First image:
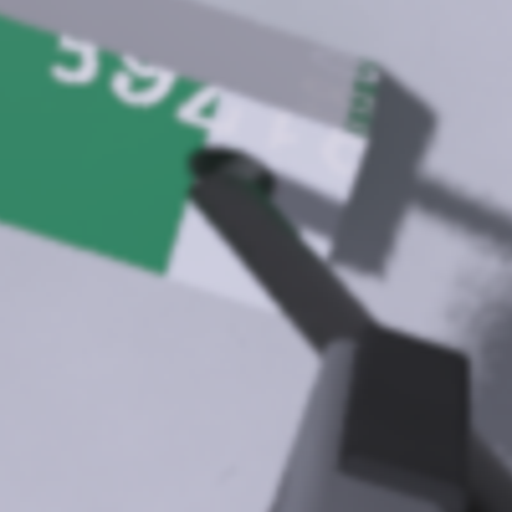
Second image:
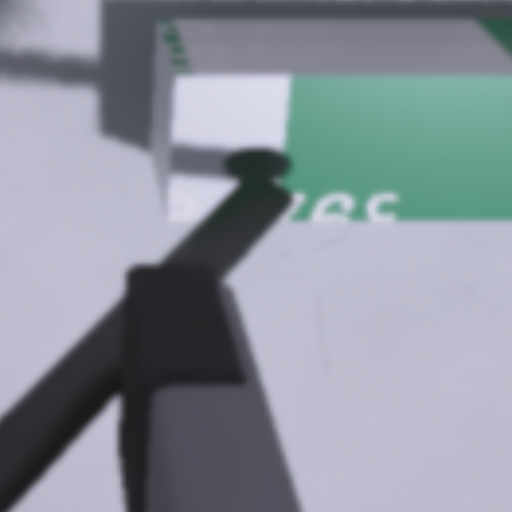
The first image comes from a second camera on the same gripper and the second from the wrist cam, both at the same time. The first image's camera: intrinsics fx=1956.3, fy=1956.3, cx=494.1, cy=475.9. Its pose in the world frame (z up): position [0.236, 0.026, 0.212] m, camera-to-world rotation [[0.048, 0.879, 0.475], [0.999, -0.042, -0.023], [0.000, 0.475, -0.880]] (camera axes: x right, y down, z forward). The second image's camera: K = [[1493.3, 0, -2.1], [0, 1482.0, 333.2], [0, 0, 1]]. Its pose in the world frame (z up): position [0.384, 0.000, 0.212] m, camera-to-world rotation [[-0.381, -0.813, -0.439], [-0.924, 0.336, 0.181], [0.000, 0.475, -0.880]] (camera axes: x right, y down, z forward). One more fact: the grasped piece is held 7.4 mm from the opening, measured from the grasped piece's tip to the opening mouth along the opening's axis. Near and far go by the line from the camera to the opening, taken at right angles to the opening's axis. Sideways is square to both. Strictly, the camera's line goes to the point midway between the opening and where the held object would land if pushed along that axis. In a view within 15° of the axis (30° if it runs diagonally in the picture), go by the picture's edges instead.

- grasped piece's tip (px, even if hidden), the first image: [223, 193]
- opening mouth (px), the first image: [231, 175]
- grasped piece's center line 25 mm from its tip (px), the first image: [330, 317]
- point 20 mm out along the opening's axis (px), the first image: [205, 250]
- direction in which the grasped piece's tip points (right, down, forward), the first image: [-0.47, -0.53, 0.70]
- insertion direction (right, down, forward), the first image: [0.00, -0.48, 0.88]
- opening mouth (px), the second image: [256, 166]
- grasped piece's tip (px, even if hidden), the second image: [266, 193]
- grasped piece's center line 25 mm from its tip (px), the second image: [190, 271]
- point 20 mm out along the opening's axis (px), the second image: [281, 227]
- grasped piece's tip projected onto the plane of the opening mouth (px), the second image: [257, 172]
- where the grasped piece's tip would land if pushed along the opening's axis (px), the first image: [232, 167]
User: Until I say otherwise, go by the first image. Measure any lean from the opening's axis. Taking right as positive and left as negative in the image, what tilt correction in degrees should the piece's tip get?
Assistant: 29.3°
